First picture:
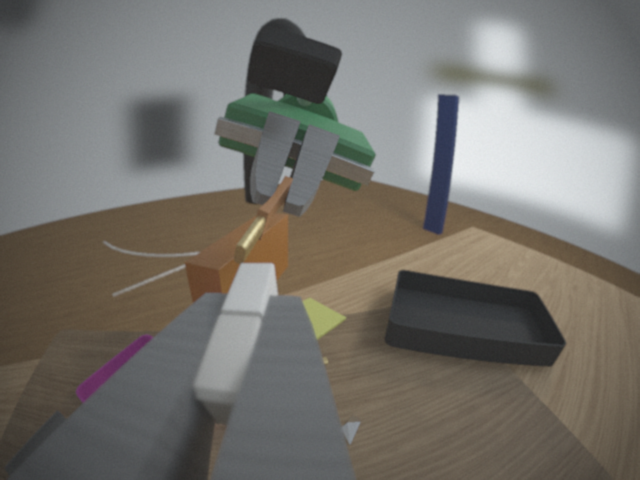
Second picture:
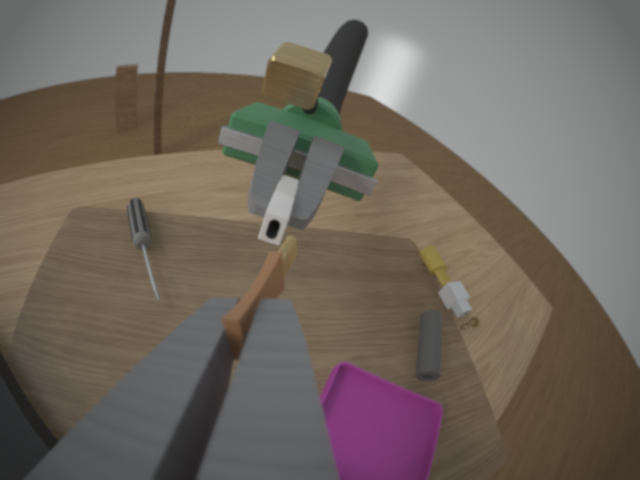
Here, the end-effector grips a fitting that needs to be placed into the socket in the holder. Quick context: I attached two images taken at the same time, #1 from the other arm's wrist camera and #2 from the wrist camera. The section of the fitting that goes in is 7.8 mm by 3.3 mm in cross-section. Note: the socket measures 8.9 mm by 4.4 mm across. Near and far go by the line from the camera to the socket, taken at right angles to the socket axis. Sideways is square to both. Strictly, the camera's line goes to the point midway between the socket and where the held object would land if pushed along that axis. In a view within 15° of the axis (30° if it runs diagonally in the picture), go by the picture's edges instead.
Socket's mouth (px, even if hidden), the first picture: (260, 283)
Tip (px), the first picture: (239, 255)
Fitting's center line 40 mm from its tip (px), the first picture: (281, 193)
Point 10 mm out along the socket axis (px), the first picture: (266, 261)
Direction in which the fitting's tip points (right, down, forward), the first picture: [-0.19, 0.57, -0.80]
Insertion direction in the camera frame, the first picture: [-0.01, 0.49, -0.87]
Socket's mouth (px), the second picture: (273, 229)
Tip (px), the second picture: (292, 246)
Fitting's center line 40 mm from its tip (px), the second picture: (243, 328)
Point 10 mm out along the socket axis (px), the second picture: (267, 245)
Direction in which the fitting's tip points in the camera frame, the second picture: [0.17, -0.41, 0.89]
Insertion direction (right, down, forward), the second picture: [0.04, -0.57, 0.82]
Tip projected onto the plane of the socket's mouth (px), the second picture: (295, 230)
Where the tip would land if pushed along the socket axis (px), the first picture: (230, 274)
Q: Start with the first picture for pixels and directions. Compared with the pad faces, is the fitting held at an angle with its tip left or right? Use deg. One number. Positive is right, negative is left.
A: -10.0
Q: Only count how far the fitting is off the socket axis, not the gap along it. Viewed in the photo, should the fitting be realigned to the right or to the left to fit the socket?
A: Right
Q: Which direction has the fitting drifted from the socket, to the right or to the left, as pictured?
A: It has drifted to the left.
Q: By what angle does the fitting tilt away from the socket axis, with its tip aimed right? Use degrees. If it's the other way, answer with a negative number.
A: -6.9
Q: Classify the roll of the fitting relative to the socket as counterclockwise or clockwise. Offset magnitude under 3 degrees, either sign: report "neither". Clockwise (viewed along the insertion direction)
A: Counterclockwise
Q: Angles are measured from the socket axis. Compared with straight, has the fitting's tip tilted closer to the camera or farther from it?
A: Farther from the camera.
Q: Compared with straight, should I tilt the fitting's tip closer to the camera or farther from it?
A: Closer to the camera.
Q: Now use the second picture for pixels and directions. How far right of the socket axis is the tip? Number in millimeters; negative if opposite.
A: 7.9
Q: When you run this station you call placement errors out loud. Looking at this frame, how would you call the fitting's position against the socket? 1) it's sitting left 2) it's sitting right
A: 2
